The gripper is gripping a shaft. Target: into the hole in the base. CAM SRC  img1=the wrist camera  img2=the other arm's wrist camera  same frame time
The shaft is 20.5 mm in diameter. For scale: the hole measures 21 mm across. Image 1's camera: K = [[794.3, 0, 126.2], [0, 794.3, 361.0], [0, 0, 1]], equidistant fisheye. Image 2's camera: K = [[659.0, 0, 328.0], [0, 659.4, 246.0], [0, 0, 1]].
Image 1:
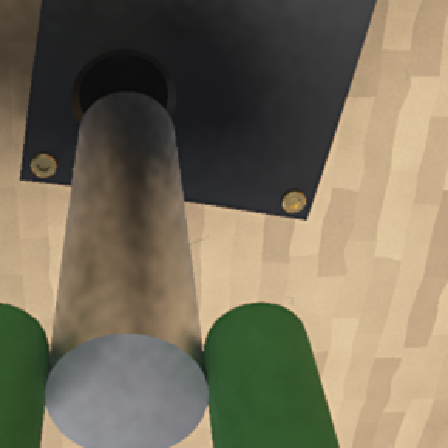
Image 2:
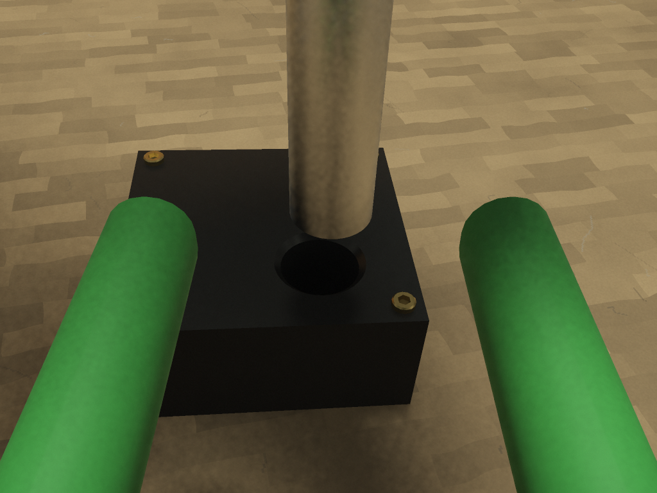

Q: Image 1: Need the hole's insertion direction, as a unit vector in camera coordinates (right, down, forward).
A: [-0.03, -0.65, 0.76]

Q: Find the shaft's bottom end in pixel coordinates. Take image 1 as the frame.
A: [126, 136]

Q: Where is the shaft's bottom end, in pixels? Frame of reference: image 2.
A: [330, 210]

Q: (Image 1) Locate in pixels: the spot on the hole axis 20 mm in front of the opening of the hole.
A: [126, 132]

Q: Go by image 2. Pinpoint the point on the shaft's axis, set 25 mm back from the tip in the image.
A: [334, 125]

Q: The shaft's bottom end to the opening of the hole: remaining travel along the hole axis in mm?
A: 17.2 mm

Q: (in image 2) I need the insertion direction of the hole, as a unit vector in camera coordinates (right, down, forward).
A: [-0.05, 0.73, 0.68]

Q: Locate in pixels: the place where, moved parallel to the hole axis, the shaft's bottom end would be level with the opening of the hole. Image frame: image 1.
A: [124, 106]

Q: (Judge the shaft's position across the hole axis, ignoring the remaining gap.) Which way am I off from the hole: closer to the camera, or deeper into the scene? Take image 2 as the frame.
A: Deeper into the scene.

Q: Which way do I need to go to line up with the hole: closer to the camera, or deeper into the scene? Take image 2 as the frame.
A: Closer to the camera.

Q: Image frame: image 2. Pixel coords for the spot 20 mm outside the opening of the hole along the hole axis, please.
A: [323, 202]

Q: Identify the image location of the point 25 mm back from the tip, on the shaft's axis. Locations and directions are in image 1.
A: [126, 186]

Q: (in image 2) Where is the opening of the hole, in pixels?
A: [320, 261]

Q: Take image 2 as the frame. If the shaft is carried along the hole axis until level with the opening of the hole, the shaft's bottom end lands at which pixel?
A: [327, 260]

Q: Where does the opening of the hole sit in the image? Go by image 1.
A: [123, 98]

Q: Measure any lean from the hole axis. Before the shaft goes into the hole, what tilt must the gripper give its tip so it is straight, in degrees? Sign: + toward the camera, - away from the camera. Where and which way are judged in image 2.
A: +2°

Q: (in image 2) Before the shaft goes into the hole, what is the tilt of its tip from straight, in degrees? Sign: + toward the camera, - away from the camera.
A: -2°

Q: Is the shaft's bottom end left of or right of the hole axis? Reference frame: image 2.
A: right
